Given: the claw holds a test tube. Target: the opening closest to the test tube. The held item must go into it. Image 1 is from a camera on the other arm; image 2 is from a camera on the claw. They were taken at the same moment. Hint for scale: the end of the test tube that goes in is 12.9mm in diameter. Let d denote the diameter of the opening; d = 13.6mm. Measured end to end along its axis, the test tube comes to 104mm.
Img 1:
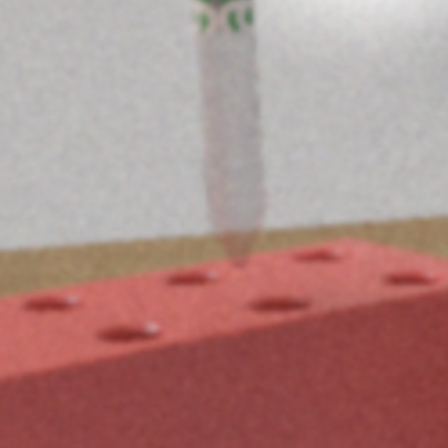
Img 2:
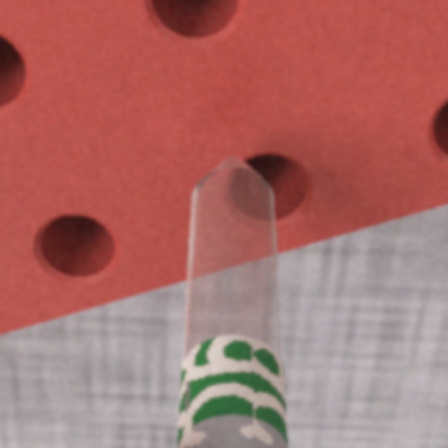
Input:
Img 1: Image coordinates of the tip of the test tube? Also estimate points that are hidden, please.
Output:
x=239, y=266
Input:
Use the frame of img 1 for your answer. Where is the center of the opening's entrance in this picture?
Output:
x=279, y=304
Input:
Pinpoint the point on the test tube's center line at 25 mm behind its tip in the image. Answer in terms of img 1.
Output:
x=232, y=153
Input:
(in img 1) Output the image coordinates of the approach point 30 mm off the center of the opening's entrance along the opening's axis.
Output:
x=273, y=166
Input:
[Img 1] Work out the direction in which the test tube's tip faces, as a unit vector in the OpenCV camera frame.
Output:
[0.06, 0.98, 0.20]
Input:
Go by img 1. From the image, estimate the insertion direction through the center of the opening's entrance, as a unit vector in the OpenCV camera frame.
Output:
[0.05, 0.98, 0.18]
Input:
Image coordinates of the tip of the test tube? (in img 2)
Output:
x=233, y=164
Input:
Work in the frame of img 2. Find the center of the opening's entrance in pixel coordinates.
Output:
x=268, y=191
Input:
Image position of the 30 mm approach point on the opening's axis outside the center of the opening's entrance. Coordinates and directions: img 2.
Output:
x=275, y=294
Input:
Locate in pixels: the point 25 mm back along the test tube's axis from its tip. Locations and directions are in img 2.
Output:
x=232, y=252
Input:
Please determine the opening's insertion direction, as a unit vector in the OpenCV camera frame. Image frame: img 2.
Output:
[-0.01, -0.62, 0.78]
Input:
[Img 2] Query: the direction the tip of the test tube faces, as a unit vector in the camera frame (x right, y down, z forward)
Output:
[0.00, -0.63, 0.77]
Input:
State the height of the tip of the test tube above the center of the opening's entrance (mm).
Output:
7
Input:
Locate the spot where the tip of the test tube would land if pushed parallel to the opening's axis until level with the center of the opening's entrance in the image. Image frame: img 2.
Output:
x=232, y=143
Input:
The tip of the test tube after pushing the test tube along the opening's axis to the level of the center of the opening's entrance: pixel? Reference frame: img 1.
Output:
x=241, y=297
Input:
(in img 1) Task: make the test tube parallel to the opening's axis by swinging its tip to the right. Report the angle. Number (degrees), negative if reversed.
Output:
-1
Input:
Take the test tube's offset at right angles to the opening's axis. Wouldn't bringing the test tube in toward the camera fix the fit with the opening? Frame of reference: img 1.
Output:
Yes
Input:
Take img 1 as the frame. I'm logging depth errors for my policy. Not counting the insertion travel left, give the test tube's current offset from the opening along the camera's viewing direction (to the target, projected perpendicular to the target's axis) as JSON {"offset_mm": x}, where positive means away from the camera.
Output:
{"offset_mm": 8}
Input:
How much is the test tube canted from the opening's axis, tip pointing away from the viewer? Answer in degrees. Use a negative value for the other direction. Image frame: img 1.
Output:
1
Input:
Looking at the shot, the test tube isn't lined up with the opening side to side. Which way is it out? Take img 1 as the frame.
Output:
Left
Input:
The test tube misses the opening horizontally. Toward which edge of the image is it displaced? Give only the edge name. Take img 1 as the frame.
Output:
left
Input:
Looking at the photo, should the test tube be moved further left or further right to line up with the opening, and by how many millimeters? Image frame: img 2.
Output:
Further right, 6 mm
